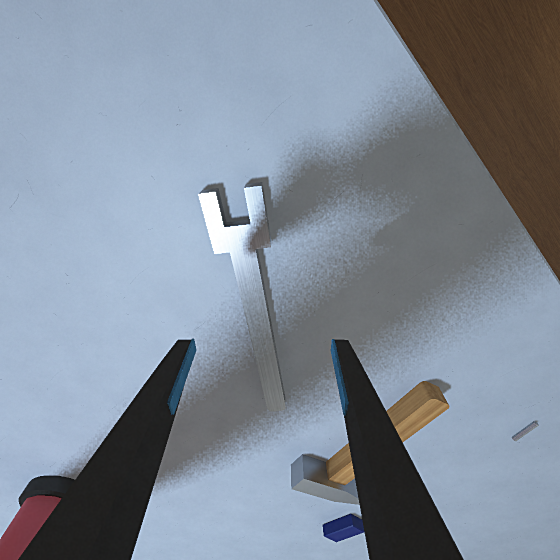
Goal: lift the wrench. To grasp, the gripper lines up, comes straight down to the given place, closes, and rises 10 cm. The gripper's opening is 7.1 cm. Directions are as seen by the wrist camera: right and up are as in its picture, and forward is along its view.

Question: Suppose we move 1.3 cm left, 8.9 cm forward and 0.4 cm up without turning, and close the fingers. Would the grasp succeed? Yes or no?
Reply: Yes

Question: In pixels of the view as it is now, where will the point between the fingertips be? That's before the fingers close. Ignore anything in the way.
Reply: (254, 316)

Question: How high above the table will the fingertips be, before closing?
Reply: 0.6 cm
